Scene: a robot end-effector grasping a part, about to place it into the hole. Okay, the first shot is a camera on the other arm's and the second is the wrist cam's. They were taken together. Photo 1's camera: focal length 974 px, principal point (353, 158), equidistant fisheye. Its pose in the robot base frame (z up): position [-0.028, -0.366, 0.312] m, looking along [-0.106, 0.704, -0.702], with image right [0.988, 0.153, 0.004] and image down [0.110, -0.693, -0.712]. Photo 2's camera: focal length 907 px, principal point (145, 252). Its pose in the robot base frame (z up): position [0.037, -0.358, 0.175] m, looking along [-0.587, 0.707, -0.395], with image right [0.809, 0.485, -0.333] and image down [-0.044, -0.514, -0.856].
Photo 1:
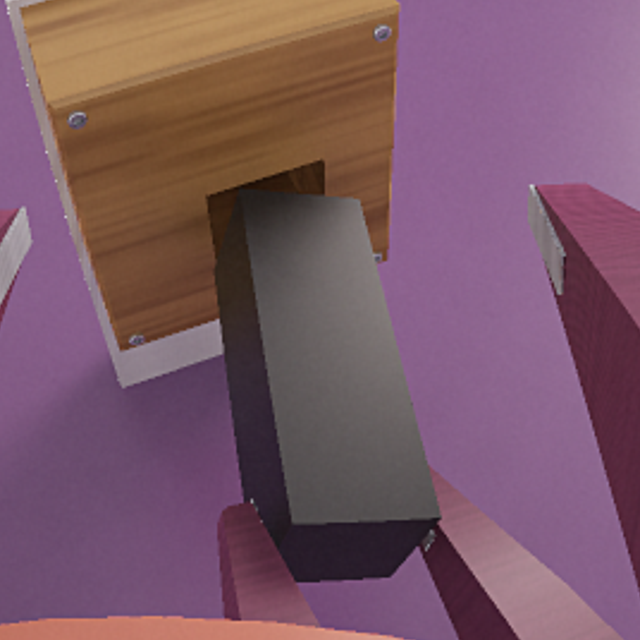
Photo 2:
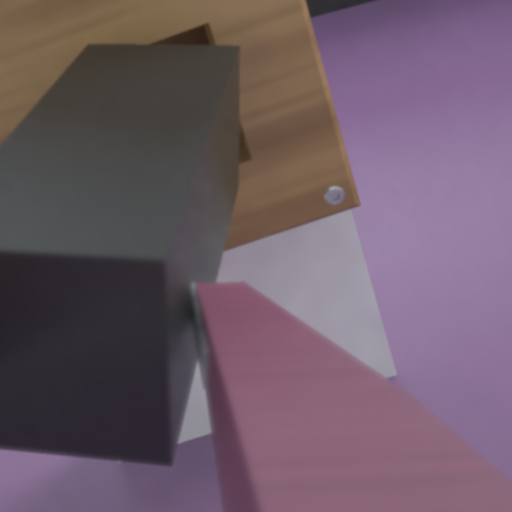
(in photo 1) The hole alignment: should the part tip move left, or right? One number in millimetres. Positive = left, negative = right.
1.6
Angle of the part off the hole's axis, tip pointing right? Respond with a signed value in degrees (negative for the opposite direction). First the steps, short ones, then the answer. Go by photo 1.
Tip at (284, 235)
50 mm back along its center line: (315, 401)
If it were straight, that would be at (366, 387)
The difference has a component of 51.2 px left
At about 4.41 px/mm, that's 51.2 / 4.41 = 11.6 mm
Its back end leans asin(11.6 / 50) = 13° that way, so its tip points right
Final answer: 13
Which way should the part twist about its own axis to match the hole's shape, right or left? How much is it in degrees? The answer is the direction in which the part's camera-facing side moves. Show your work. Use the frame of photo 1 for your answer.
Across its tip, its midline runs from (226, 231) to (341, 239)
Matched to the hole, that would run from (224, 243) to (343, 227)
So it's rolled about 17° right
Final answer: 17° left
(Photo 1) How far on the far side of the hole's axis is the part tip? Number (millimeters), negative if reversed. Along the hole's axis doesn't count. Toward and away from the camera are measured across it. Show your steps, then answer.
Photo 1: tip at (284, 235), hole at (269, 219)
Photo 2: tip at (165, 117), hole at (161, 117)
Let g be the gap along the axis, d the offset away from photo 1's camera, and s the offset to the right in photo 1
s ≈ 1.6 mm
In photo 1 it looks 5.4 mm out along the axis: 0.77 g + 0.64 d = 5.4
In photo 2 it looks 0.1 mm out along the axis: 0.27 g + 0.88 d - 0.38 s = 0.1
Solving: g = 8.5 mm, d = -1.8 mm
Final answer: -1.8
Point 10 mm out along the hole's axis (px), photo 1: (283, 246)
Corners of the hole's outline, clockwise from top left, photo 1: (205, 195), (324, 158), (326, 240), (218, 276)
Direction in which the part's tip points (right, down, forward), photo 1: [-0.18, -0.69, 0.70]
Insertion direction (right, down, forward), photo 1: [-0.41, -0.64, 0.65]
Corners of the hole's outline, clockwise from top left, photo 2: (66, 74), (208, 22), (252, 159), (118, 205)
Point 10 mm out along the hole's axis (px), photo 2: (164, 130)
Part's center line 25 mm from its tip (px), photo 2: (142, 164)
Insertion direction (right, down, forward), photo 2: [-0.04, -0.41, 0.91]
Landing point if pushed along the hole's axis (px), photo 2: (162, 107)
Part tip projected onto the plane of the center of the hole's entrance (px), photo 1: (272, 212)
